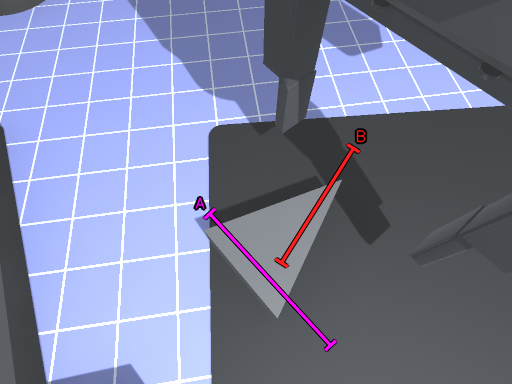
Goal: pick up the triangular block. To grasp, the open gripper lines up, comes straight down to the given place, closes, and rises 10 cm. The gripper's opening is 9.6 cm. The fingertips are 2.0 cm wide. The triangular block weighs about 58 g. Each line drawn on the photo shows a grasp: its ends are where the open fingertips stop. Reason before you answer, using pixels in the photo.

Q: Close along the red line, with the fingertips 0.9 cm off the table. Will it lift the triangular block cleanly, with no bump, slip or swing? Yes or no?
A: Open fingertips: (281, 262) and (353, 148)
Way in: a finger hits the triangular block at (299, 267).
Answer: No
